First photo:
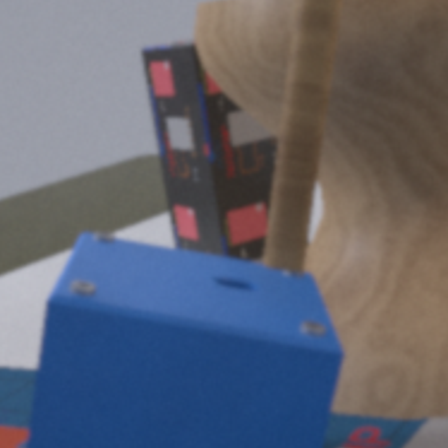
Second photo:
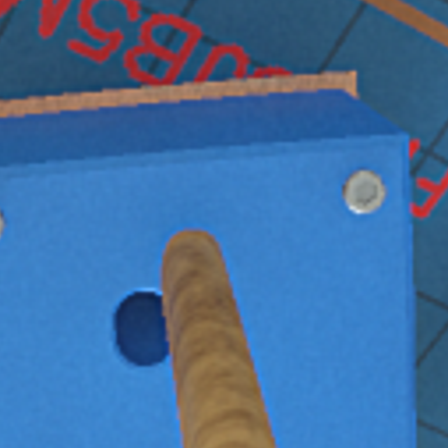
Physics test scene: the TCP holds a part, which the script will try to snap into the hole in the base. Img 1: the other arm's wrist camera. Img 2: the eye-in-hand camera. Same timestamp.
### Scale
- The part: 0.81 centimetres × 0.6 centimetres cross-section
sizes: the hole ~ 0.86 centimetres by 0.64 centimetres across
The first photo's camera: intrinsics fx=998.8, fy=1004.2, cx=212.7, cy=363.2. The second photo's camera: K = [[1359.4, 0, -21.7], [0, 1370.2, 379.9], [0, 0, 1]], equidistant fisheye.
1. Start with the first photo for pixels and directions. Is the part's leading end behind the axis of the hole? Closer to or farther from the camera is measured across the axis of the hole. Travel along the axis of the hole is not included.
No

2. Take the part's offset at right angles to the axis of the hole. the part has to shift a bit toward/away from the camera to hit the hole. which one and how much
away, 4.2 mm

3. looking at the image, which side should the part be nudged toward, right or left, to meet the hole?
left

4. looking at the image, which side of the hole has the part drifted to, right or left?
right

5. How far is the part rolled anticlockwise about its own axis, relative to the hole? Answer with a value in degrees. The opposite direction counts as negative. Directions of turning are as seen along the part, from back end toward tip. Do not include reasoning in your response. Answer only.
-14

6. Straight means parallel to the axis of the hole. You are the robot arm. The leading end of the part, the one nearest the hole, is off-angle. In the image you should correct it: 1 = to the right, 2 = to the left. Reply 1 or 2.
2
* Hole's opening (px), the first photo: (235, 283)
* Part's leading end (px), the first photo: (283, 267)
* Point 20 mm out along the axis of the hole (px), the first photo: (254, 185)
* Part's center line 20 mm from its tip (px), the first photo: (297, 164)
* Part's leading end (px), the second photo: (190, 265)
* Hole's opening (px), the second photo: (145, 330)
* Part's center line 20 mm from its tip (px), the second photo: (206, 338)
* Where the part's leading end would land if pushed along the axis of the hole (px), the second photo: (186, 251)
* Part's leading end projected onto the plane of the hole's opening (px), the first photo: (277, 297)

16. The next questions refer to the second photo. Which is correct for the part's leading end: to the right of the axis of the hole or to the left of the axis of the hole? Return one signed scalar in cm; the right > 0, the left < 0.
0.60
